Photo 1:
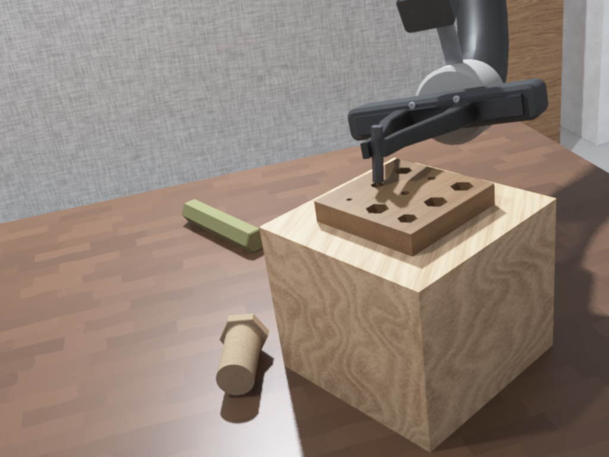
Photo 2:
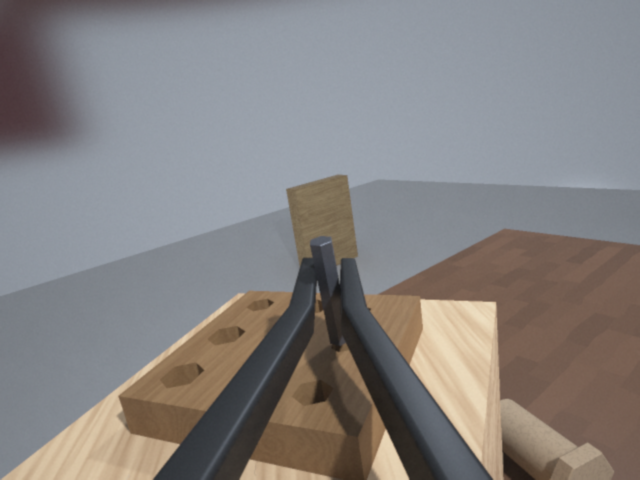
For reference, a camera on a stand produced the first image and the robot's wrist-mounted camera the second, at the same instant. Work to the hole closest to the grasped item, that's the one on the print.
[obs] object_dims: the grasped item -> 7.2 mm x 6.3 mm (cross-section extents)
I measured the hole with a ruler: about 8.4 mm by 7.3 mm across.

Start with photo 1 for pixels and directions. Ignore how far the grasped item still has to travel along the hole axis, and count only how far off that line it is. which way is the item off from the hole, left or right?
right
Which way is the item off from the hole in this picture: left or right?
right
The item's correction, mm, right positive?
-1 mm
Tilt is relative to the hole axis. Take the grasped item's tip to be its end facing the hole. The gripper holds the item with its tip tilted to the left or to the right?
The tip is tilted to the left.
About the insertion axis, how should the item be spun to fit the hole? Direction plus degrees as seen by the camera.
CW 21°
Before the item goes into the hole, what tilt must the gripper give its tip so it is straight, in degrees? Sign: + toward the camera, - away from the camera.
-5°
